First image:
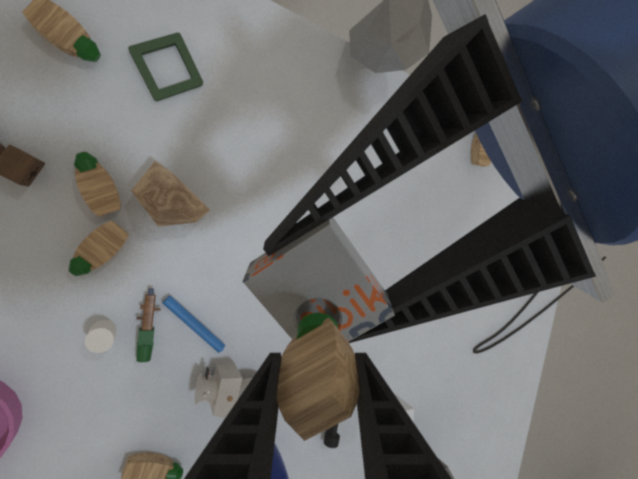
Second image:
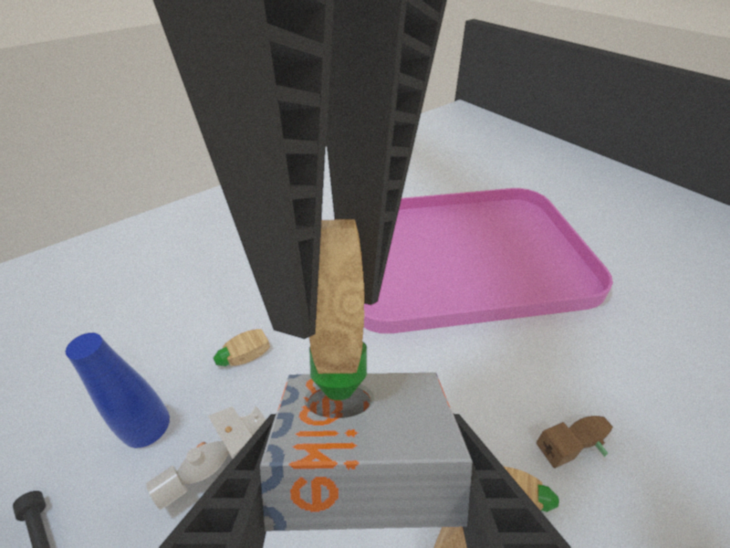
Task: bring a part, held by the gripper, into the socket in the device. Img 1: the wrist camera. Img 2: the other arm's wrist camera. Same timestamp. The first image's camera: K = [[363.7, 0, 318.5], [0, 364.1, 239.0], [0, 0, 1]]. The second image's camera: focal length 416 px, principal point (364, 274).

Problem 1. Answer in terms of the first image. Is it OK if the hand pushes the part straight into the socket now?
Yes. It's lined up and straight, so push it straight in.
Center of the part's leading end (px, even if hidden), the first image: (317, 320)
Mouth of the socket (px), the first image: (317, 319)
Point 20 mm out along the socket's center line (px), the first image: (317, 356)
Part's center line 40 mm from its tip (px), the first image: (317, 412)
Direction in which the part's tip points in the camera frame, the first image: [0.00, -0.36, 0.93]
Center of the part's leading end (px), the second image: (339, 393)
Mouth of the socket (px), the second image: (339, 397)
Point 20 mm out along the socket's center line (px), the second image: (337, 322)
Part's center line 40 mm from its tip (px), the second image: (335, 232)
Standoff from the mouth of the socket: 1.2 mm
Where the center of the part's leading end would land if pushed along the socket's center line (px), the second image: (339, 397)
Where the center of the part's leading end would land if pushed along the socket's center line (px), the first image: (317, 319)
